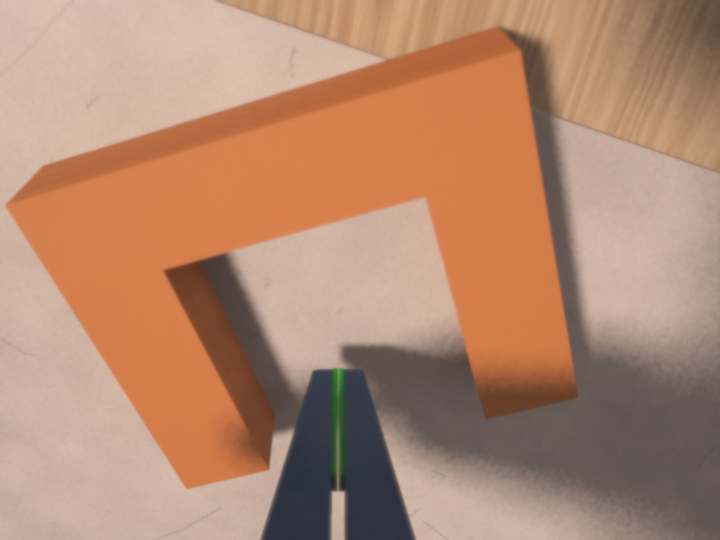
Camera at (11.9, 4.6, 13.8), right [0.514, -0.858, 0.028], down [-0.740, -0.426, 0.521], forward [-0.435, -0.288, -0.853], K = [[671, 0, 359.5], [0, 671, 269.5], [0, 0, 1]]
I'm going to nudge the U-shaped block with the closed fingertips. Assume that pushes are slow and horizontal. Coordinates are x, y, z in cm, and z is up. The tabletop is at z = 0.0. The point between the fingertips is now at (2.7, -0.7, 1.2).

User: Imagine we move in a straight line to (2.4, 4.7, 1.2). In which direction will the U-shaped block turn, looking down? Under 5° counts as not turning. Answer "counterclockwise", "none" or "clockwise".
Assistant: clockwise

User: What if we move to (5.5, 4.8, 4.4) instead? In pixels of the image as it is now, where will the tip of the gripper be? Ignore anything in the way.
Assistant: (129, 252)

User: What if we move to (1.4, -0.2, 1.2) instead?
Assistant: (295, 400)
